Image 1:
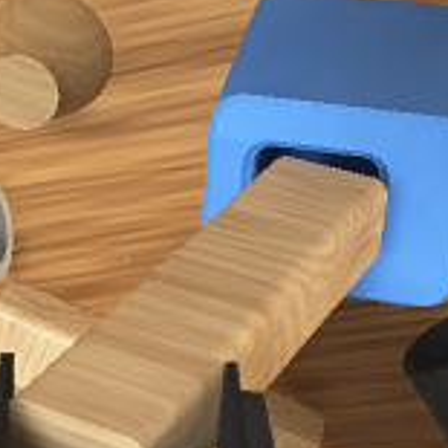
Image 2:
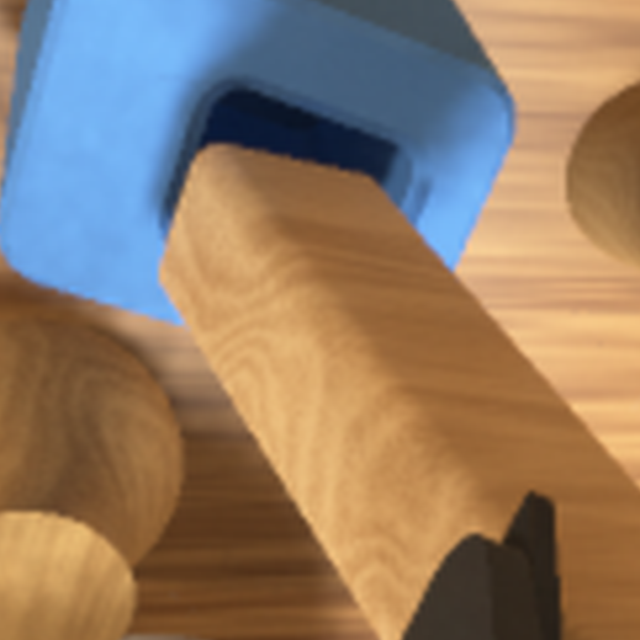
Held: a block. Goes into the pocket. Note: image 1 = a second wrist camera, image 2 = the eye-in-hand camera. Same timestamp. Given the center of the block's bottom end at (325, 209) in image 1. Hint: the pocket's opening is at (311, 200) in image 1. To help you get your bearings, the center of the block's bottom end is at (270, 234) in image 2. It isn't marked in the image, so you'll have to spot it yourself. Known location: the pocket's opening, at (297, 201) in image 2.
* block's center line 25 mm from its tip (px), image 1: (248, 289)
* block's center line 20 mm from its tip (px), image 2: (371, 370)
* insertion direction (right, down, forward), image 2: [-0.20, -0.61, 0.77]
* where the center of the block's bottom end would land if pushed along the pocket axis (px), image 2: (265, 208)
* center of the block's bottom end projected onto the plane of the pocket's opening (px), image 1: (329, 193)

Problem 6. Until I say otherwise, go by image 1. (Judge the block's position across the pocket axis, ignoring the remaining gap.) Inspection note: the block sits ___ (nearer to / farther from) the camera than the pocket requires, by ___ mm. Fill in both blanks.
Nearer to, 1.6 mm

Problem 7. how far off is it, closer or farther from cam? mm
closer, 1.6 mm

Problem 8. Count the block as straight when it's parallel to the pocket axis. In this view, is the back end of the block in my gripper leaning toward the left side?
Yes

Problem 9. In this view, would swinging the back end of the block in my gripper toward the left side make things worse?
Yes

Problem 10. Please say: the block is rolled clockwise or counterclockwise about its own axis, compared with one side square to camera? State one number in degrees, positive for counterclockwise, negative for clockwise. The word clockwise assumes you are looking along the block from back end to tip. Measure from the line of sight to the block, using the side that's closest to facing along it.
33

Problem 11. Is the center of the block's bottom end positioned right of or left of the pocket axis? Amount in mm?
2.2 mm right

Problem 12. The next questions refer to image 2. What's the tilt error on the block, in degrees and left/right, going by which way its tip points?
14° left

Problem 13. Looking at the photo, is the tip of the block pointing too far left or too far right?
It's pointing too far left.
